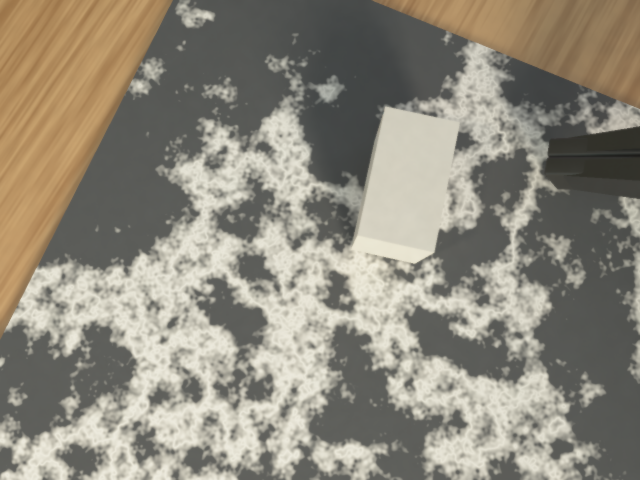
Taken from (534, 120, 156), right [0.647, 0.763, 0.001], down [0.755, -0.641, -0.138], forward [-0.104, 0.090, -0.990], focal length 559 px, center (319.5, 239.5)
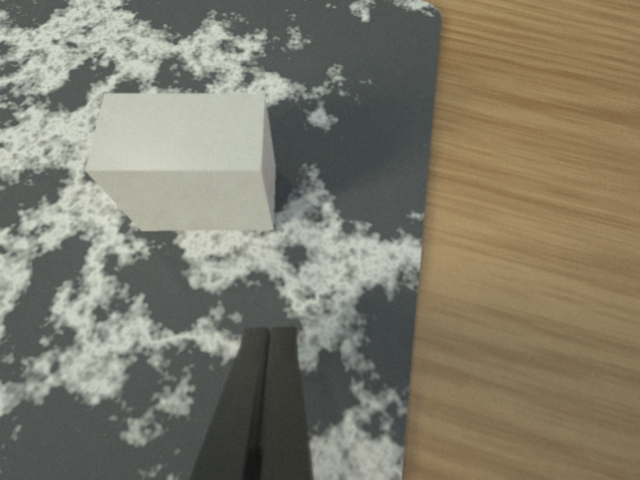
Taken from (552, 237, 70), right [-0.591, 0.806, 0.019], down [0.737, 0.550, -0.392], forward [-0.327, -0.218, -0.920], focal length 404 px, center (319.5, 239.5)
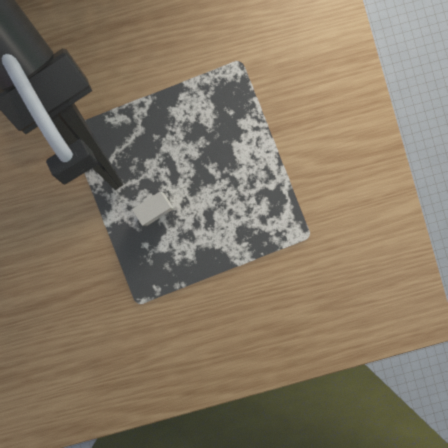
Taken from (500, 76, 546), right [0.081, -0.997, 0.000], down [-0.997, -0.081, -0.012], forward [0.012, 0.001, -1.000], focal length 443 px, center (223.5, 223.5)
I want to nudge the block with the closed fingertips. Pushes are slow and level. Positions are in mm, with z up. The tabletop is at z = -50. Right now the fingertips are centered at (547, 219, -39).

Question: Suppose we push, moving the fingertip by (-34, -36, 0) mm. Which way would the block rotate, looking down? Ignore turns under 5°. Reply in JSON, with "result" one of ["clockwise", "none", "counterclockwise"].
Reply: {"result": "counterclockwise"}

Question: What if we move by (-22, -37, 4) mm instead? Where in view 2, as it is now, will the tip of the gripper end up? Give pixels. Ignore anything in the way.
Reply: (221, 209)

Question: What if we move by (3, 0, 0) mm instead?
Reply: (264, 360)

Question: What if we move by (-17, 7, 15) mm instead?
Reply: (333, 299)
